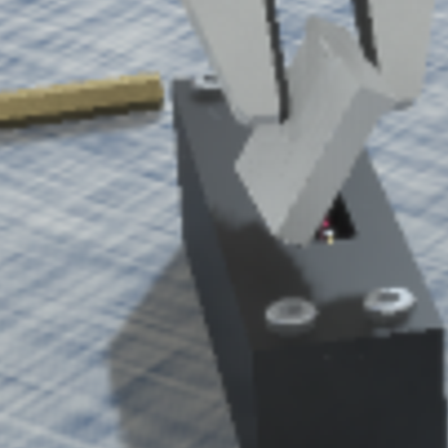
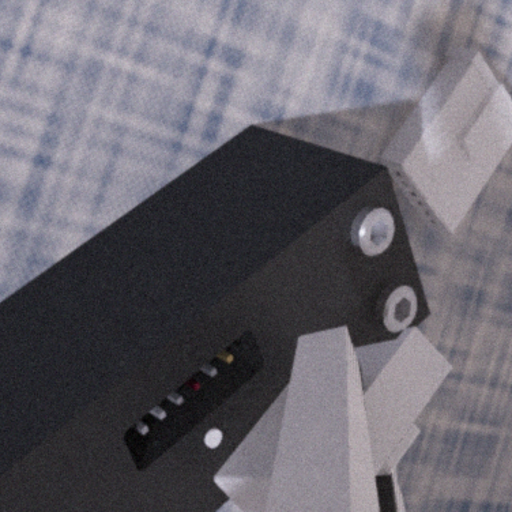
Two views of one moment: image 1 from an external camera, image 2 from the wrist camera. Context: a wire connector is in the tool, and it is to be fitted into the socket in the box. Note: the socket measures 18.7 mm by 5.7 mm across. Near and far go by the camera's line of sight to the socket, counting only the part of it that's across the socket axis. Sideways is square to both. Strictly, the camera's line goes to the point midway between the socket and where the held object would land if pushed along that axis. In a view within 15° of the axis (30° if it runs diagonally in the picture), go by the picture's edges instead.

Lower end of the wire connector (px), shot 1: (269, 207)
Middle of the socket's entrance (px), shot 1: (324, 207)
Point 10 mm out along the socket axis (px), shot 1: (320, 136)
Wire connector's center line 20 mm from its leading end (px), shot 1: (344, 72)
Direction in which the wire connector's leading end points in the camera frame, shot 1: [-0.49, 0.82, 0.29]
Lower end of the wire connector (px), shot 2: (277, 431)
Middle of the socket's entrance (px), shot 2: (196, 398)
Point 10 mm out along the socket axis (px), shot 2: (255, 435)
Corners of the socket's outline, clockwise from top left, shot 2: (121, 434), (251, 327), (265, 366), (139, 474)
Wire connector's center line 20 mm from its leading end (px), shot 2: (366, 423)
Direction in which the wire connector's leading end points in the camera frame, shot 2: [-0.39, 0.34, 0.86]
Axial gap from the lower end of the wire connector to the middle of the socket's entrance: 3.8 mm
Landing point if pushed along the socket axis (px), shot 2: (255, 417)
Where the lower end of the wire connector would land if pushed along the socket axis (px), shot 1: (270, 234)

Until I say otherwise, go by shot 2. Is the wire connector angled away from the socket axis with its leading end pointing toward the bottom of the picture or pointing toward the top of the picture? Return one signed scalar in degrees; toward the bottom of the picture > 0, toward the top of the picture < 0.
14.2

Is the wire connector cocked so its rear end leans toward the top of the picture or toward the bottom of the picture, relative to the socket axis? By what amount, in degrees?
Up, 14.2 degrees

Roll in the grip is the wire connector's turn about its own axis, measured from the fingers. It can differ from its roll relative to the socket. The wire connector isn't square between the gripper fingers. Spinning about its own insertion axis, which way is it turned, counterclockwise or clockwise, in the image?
counterclockwise

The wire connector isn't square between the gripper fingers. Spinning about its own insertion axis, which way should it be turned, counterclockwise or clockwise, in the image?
clockwise

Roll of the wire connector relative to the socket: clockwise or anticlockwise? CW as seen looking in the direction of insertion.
Anticlockwise

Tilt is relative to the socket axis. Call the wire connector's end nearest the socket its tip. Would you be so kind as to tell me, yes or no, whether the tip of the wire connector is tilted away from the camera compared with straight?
Yes

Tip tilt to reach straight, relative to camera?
27.3° toward the camera.

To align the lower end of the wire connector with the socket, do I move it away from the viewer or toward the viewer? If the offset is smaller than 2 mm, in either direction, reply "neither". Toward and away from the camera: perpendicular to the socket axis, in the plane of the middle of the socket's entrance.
Toward

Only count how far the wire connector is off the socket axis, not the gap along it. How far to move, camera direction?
9.6 mm toward the camera.

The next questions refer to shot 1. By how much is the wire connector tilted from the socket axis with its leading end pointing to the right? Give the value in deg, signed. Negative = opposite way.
-30.3
